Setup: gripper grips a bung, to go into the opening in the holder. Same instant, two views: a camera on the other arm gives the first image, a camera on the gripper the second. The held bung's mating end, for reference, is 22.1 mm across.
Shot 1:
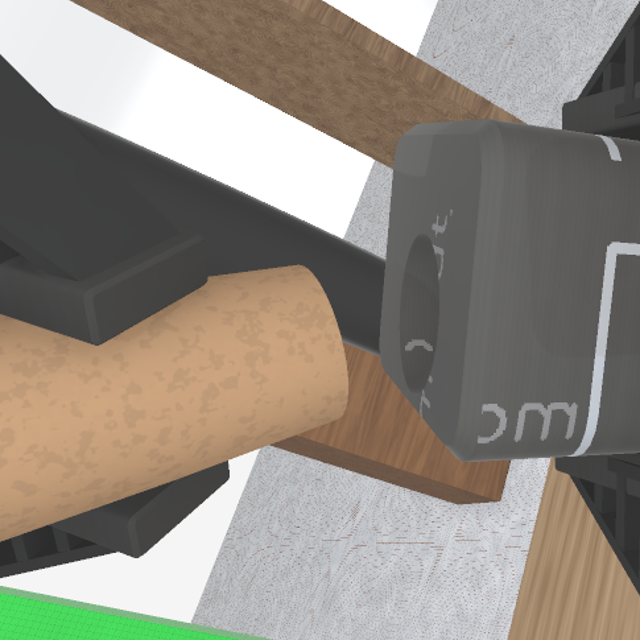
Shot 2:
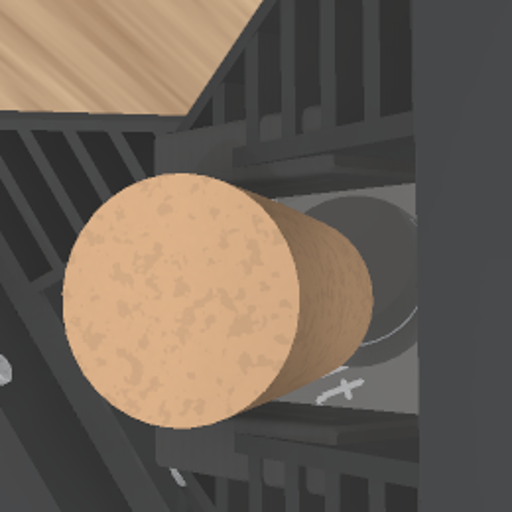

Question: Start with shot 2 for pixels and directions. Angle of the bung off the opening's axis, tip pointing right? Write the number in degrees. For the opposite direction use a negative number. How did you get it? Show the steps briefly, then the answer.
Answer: Tip at (291, 299)
30 mm back along its center line: (205, 300)
If it were straight, that would be at (293, 341)
The difference has a component of 87.9 px left
At about 10.29 px/mm, that's 87.9 / 10.29 = 8.5 mm
Its rear end leans asin(8.5 / 30) = 16° that way, so its tip points right
So: 16
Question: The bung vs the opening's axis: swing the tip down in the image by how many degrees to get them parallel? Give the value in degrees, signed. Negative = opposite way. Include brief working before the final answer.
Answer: Tip at (291, 299)
30 mm back along its center line: (205, 300)
If it were straight, that would be at (293, 341)
The difference has a component of 38.9 px up in the image
At about 10.19 px/mm, that's 38.9 / 10.19 = 3.8 mm
Its rear end leans asin(3.8 / 30) = 7° that way, so its tip points down in the image
So: -7
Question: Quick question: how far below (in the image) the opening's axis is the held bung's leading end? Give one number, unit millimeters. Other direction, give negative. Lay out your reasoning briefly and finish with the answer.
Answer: Tip at (291, 299), opening at (355, 282)
Gap along the axis ≈ 14.4 mm
Pushed straight in, it lands at (291, 284)
Its miss has a component of 2.7 px down in the image
Scale that way ≈ 7.52 px/mm
Offset = 2.7 / 7.52 = 0.4 mm
So: 0.4
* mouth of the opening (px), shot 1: (417, 313)
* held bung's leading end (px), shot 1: (315, 342)
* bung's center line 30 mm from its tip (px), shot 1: (24, 415)
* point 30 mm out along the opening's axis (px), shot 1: (175, 305)
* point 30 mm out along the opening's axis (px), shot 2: (370, 316)
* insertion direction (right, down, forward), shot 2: [0.04, -0.10, 0.99]
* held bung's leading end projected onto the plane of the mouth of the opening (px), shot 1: (429, 344)
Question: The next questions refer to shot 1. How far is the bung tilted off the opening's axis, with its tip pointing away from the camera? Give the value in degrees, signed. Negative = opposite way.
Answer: 10
